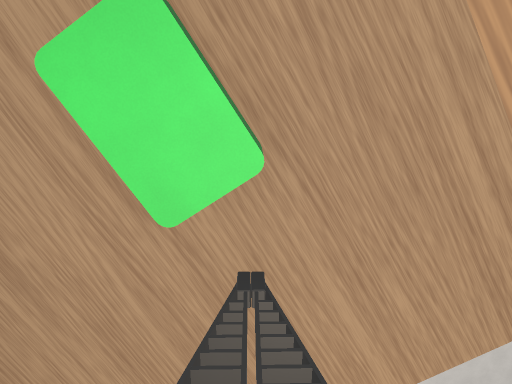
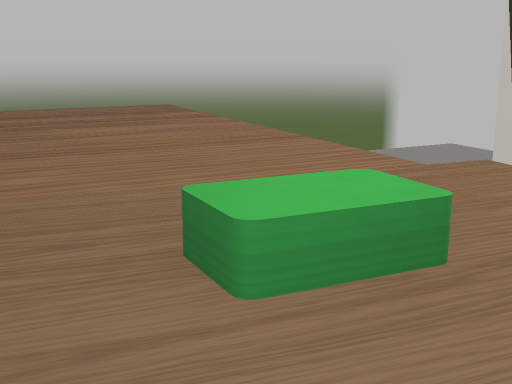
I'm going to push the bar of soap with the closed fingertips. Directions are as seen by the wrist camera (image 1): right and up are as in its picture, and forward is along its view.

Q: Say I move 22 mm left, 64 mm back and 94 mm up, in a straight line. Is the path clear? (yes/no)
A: no

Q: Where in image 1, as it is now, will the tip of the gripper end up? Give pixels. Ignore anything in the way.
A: (179, 32)

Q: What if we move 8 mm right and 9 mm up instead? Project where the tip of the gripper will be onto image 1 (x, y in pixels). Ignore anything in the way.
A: (267, 262)

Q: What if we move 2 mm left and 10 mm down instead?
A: (247, 298)
